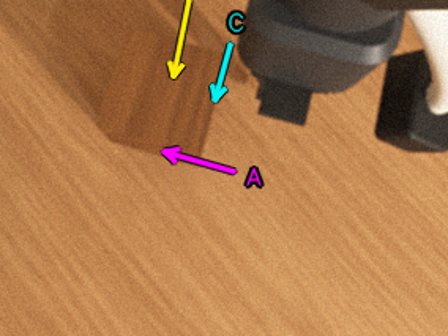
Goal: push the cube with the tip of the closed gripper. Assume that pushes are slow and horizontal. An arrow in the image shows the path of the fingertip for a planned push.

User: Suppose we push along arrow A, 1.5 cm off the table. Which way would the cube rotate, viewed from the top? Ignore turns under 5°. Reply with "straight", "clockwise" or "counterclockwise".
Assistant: clockwise

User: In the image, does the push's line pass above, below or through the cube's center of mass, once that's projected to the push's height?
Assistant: Below it

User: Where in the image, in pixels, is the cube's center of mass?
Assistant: [165, 102]

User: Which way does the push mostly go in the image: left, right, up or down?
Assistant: left

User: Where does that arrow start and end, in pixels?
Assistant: From [233, 171] to [164, 151]
